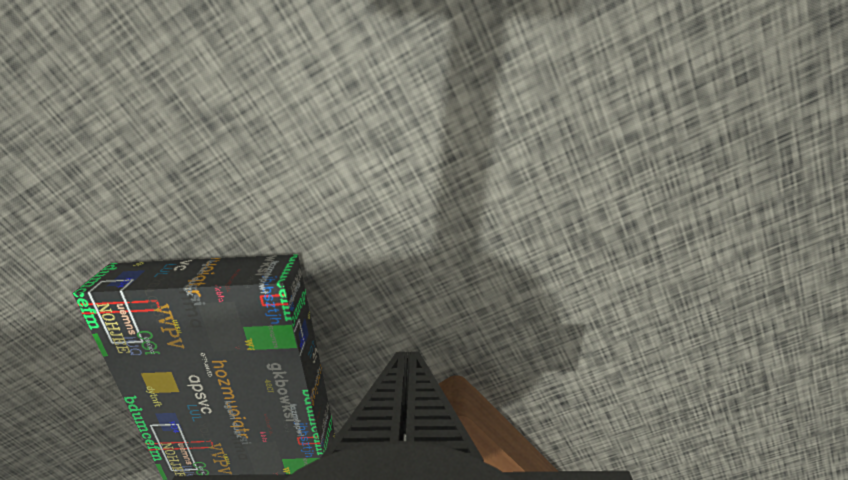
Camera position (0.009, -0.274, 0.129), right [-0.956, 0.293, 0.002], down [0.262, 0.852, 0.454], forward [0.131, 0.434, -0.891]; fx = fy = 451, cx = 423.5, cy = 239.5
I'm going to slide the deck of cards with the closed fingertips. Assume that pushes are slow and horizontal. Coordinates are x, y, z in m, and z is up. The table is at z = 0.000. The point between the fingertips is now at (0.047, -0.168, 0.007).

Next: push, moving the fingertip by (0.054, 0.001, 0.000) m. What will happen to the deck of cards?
It slides, and turns clockwise by about 15° (seen from above).
